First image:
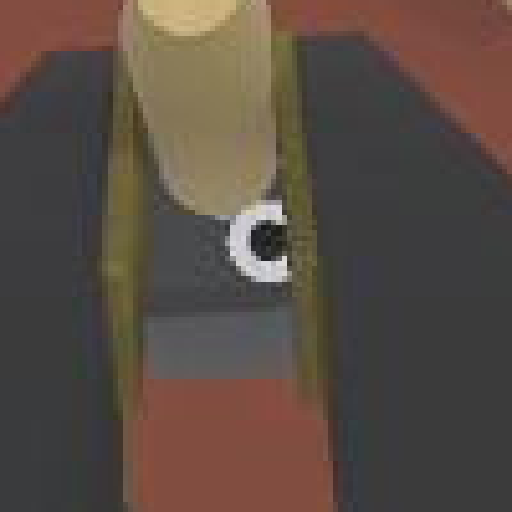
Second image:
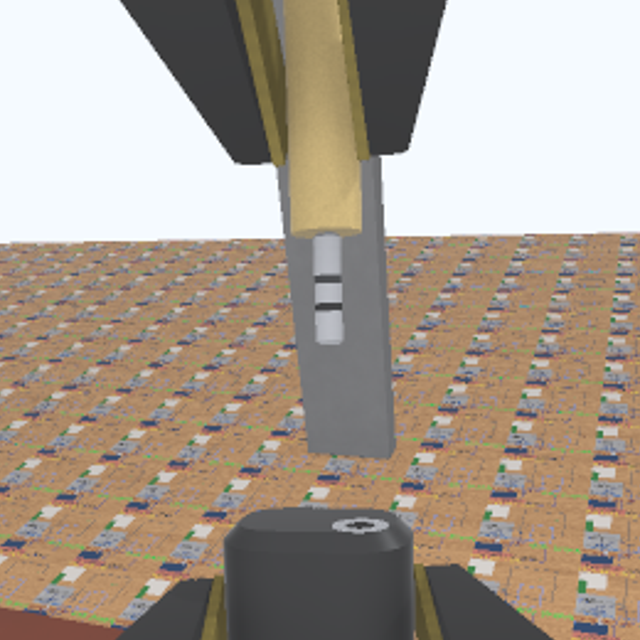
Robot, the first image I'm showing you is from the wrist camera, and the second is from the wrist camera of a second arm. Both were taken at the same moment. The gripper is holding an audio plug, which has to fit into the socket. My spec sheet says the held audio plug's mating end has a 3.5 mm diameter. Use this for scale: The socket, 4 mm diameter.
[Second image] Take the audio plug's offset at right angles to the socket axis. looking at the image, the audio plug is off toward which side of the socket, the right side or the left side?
the left side
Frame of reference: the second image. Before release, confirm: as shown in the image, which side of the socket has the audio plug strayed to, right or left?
Left
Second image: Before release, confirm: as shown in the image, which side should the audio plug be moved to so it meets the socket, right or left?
Right
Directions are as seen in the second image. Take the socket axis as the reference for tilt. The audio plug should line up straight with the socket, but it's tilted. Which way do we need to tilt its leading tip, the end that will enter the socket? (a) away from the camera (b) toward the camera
a
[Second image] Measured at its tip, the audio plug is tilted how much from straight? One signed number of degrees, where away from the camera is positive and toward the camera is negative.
-2°
